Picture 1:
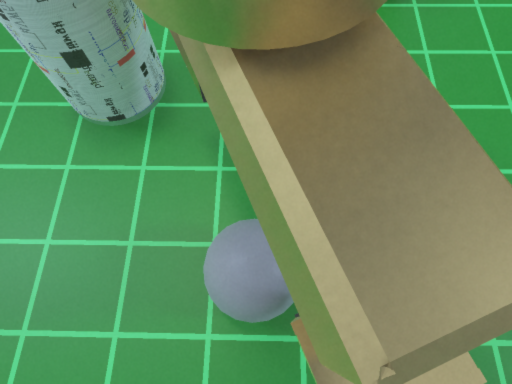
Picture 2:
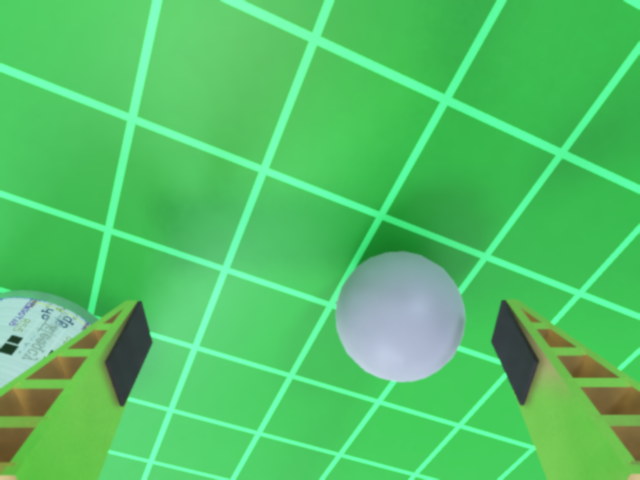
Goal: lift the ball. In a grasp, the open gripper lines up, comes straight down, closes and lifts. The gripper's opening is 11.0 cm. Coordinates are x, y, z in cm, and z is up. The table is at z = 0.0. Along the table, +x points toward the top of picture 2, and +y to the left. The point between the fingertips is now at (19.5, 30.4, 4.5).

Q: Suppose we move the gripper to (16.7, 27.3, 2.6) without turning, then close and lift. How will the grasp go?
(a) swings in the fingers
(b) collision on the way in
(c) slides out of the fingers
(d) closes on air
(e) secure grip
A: e

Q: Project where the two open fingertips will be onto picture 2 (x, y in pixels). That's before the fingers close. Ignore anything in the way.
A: (256, 345) and (542, 344)

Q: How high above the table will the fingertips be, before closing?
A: 2.6 cm
